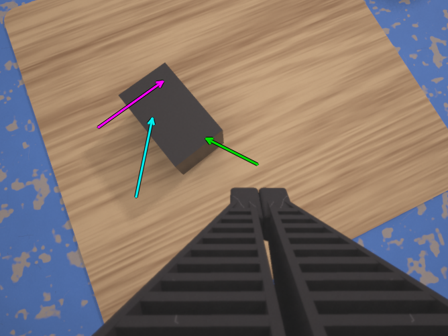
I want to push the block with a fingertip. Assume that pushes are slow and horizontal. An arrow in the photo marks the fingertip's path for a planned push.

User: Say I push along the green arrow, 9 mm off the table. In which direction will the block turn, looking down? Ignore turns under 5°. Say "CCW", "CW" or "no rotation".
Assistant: no rotation
